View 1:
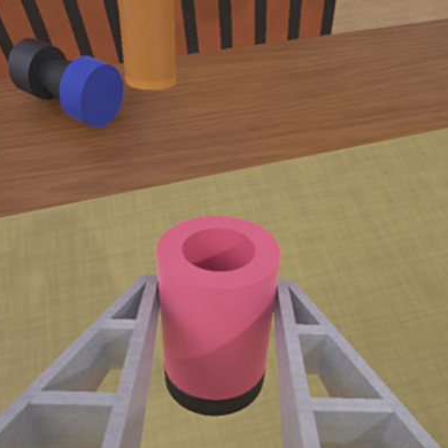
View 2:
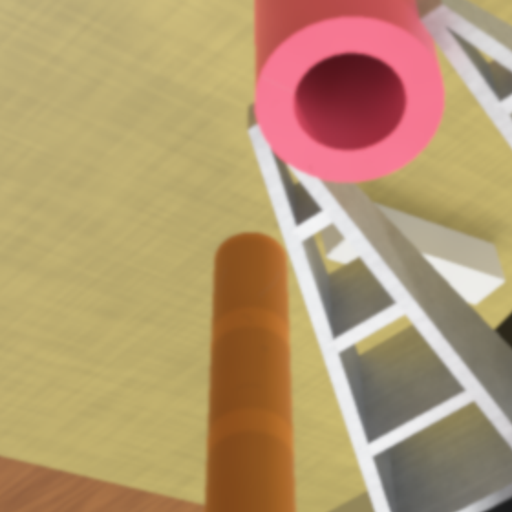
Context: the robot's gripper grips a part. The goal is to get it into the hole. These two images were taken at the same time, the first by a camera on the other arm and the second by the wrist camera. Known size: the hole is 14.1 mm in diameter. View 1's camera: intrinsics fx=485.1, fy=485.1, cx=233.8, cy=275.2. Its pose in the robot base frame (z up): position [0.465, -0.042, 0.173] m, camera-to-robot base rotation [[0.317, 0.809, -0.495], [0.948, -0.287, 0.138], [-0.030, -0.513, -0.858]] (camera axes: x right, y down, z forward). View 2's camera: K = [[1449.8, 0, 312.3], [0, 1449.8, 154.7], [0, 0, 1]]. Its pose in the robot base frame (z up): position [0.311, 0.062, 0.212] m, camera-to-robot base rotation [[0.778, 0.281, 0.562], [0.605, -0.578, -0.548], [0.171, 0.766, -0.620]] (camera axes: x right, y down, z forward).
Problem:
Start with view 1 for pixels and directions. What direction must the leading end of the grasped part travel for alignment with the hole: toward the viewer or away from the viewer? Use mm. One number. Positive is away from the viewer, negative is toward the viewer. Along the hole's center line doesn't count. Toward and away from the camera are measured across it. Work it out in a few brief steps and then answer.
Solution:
View 1: tip at (151, 81), hole at (218, 248)
View 2: tip at (250, 261), hole at (349, 102)
Let g be the gap along the axis, d the offset away from view 1's camera, and s the offset to the right in view 1
s ≈ -11.4 mm
In view 1 it looks 26.4 mm out along the axis: 0.81 g + 0.59 d + 0.04 s = 26.4
In view 2 it looks 15.9 mm out along the axis: 0.5 g - 0.72 d - 0.48 s = 15.9
Solving: g = 29.0 mm, d = 5.7 mm
So: -5.7
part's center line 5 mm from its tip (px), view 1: (149, 48)
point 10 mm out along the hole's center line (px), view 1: (220, 203)
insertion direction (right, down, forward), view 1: [-0.05, 0.78, 0.63]
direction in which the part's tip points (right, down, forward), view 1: [-0.05, 0.78, 0.63]
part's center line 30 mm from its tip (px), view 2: (250, 457)
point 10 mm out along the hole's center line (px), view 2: (354, 144)
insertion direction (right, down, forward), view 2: [-0.04, -0.53, 0.85]
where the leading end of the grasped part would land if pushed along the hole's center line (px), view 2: (250, 124)
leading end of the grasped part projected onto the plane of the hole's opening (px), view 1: (160, 232)
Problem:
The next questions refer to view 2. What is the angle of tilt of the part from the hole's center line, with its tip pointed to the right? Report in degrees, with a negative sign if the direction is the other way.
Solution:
0
